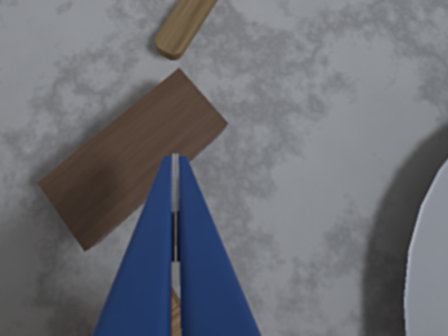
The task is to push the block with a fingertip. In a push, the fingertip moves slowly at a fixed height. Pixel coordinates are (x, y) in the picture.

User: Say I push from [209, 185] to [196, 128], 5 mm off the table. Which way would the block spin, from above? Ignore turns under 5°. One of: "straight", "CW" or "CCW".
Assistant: CCW
